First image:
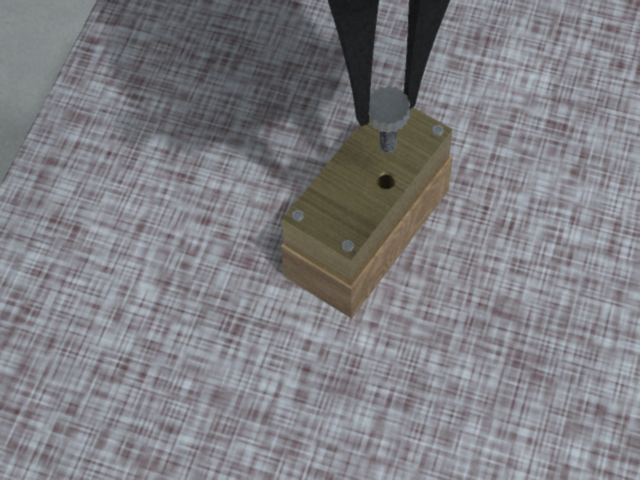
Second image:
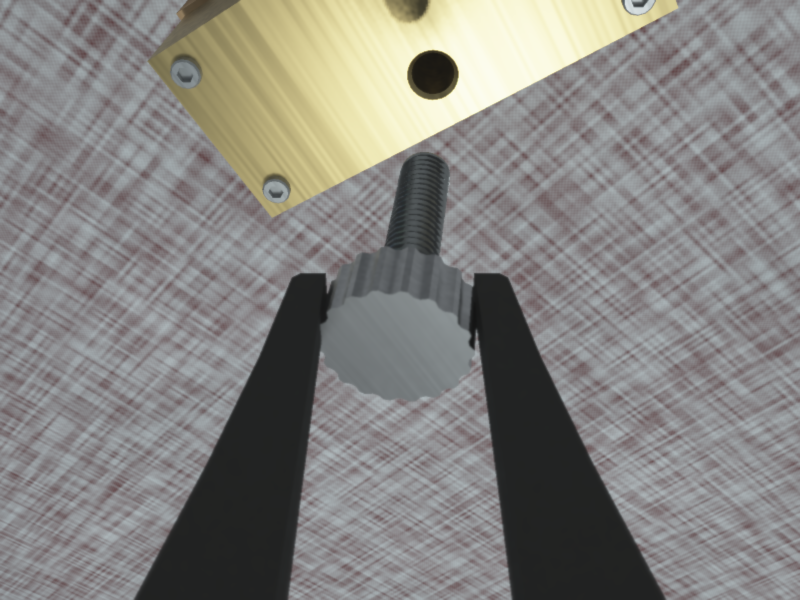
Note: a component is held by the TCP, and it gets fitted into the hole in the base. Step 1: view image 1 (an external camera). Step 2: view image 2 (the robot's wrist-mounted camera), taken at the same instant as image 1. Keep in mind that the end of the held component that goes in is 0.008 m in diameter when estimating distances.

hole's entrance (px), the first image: (386, 180)
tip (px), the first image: (388, 145)
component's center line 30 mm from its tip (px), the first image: (388, 114)
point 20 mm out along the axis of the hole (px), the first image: (387, 159)
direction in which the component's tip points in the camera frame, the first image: [0.06, 0.39, 0.92]
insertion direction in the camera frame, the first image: [0.02, 0.48, 0.88]
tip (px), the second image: (425, 172)
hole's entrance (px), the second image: (432, 75)
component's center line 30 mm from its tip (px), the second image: (403, 300)
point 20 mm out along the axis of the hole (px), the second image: (431, 120)
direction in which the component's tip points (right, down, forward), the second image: [0.12, -0.67, 0.73]
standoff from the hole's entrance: 34.9 mm
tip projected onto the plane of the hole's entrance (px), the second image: (429, 84)
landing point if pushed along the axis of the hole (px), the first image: (386, 184)
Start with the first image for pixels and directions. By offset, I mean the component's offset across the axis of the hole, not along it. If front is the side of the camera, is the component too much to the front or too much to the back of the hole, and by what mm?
Too much to the front, 1.9 mm.
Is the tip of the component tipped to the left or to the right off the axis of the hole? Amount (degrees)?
right, 1.5°
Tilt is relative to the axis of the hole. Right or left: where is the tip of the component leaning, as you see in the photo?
right
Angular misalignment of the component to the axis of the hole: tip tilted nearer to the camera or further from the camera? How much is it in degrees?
further, 6.0°
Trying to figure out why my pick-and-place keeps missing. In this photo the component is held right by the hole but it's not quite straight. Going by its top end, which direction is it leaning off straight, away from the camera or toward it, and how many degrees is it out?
Toward the camera, 6.0°
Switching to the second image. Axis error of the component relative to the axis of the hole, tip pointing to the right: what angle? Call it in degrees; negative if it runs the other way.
4.1
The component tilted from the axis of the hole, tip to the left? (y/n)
no
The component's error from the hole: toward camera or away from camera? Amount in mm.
Away from camera, 1.8 mm.
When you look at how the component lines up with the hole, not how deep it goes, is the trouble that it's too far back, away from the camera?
Yes
